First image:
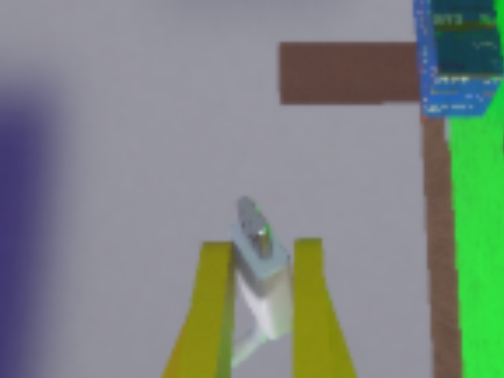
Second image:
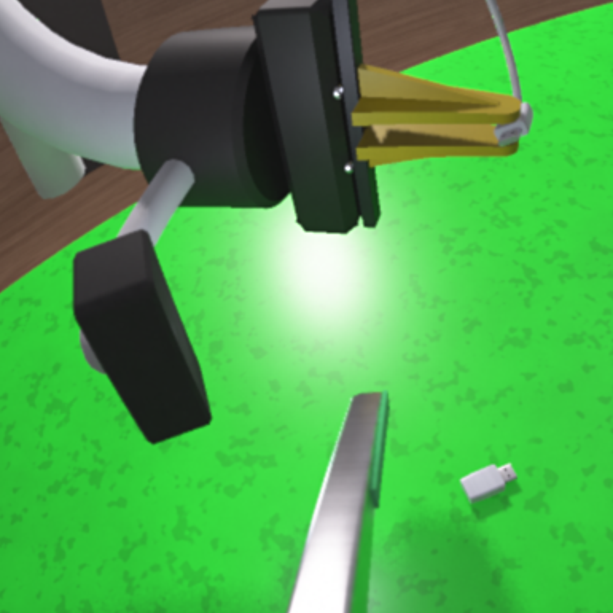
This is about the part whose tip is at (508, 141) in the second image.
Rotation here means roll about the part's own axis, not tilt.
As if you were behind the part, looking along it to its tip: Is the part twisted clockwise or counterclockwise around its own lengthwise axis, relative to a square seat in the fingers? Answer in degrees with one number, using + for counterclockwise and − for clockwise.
-29
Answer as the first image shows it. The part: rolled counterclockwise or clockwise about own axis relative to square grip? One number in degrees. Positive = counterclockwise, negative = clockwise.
29
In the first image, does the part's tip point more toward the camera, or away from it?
toward
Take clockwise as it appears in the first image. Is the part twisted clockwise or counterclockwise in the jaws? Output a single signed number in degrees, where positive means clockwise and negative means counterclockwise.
-29
